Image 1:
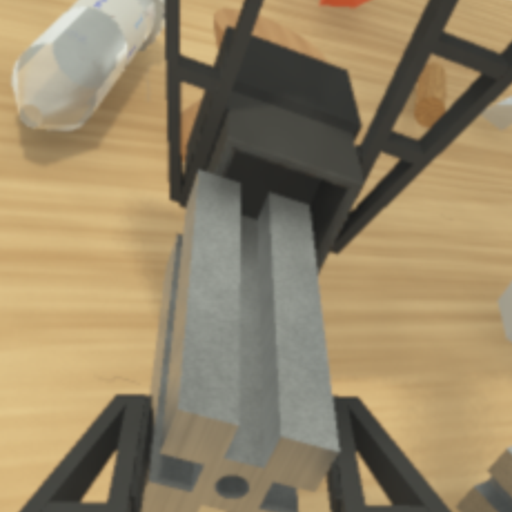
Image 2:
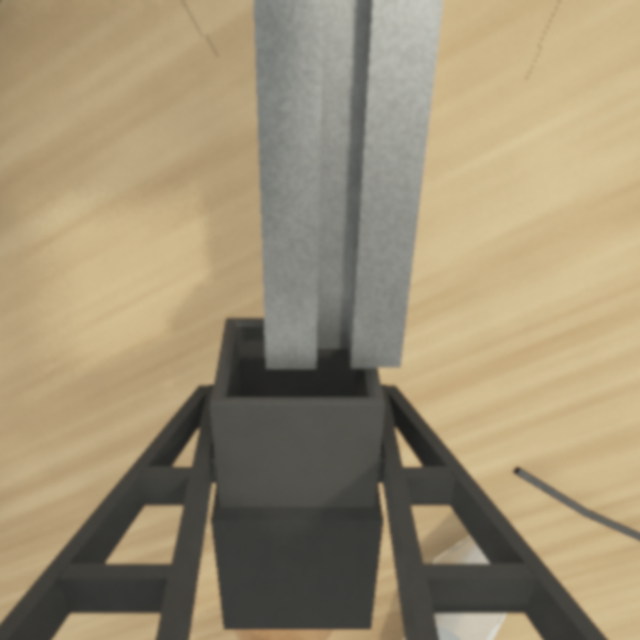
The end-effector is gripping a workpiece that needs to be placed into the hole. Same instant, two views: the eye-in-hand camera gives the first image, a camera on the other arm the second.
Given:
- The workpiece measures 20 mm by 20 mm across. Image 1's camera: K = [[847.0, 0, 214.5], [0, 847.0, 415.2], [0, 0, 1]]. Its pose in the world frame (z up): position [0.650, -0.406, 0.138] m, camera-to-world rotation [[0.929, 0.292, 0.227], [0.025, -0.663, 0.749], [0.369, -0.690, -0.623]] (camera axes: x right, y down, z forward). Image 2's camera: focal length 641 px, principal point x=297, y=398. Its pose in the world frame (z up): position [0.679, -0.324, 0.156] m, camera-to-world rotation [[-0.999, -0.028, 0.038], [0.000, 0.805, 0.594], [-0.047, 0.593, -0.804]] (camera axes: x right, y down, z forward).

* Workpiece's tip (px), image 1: x=235, y=237
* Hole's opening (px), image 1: x=270, y=223
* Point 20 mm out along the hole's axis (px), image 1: x=273, y=284
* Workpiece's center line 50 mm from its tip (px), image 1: x=232, y=424
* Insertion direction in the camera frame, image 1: [0.02, -0.66, 0.75]
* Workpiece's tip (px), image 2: x=330, y=333
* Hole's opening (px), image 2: x=297, y=355
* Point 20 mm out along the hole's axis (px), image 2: x=297, y=234
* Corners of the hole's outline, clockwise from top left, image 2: x=236, y=322, x=358, y=322, x=369, y=394, x=225, y=394
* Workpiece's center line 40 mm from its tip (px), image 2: x=339, y=53
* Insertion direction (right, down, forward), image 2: [0.00, 0.80, 0.60]
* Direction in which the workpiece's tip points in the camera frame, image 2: [0.00, 0.80, 0.60]
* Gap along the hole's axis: 1.8 mm
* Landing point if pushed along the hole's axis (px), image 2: x=329, y=343
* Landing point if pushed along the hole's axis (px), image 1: x=235, y=231

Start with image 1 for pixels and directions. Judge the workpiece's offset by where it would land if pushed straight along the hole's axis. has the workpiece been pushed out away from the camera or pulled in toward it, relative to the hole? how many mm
pushed out away from the camera, 1.5 mm

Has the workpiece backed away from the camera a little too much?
Yes

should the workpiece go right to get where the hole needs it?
yes

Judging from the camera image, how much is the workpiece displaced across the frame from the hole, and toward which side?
6.2 mm toward the left

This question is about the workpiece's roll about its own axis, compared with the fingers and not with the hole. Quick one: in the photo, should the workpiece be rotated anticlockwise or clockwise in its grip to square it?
It should be rotated anticlockwise in its grip.

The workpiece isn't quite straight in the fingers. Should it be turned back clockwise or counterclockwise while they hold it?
It should be turned back counterclockwise, 19 degrees.

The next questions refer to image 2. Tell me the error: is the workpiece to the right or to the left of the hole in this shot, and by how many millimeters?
To the right, 5.1 millimeters

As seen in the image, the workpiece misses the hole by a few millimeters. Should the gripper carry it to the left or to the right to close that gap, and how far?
To the left, 5.1 mm
